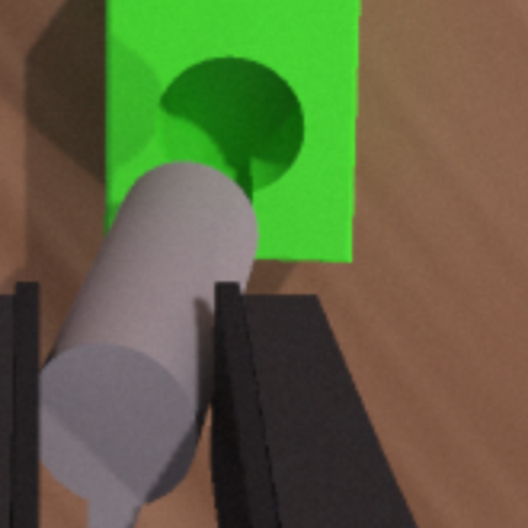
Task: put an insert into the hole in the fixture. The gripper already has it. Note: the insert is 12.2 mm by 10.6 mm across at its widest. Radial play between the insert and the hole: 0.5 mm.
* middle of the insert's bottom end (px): [188, 228]
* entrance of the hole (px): [229, 126]
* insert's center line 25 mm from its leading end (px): [121, 399]
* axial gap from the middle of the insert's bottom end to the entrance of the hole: 6 mm
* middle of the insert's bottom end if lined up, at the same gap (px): [230, 165]
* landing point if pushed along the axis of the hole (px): [189, 187]
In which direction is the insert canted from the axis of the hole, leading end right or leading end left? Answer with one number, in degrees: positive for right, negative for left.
9
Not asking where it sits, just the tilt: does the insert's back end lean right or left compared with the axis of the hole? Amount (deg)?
left, 9 degrees
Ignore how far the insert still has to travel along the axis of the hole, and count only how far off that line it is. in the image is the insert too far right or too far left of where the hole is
too far left
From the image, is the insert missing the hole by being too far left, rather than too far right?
Yes
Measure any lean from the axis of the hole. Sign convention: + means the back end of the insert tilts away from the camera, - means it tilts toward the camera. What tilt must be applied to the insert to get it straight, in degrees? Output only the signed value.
+4
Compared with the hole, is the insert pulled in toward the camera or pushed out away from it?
Pushed out
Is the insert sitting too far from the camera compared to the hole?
Yes
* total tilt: 10 degrees
